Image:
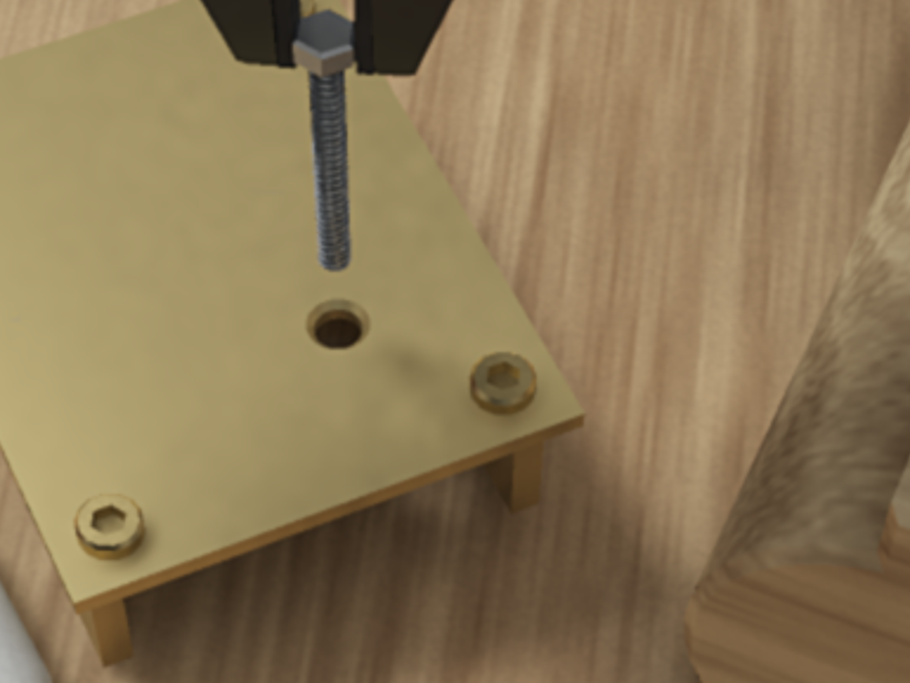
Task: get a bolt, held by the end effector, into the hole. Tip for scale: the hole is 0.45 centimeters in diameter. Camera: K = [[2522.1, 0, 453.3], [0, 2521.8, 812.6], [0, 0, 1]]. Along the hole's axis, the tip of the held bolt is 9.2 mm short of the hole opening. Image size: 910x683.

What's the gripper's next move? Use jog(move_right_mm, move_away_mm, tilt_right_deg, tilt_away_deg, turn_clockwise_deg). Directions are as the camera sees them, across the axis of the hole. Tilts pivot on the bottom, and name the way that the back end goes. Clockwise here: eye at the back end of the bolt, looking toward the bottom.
jog(0.0, 0.2, 0, 0, 0)
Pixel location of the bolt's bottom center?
(334, 260)
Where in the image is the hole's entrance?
(338, 324)
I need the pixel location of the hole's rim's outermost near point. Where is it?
(339, 344)
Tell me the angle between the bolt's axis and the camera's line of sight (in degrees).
40
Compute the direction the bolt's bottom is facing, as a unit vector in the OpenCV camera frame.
[-0.01, 0.46, 0.89]
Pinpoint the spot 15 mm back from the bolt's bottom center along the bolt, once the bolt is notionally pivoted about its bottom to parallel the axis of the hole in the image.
(329, 140)
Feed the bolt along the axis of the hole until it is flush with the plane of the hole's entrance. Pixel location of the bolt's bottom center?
(337, 326)
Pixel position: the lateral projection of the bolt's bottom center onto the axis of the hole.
(335, 258)
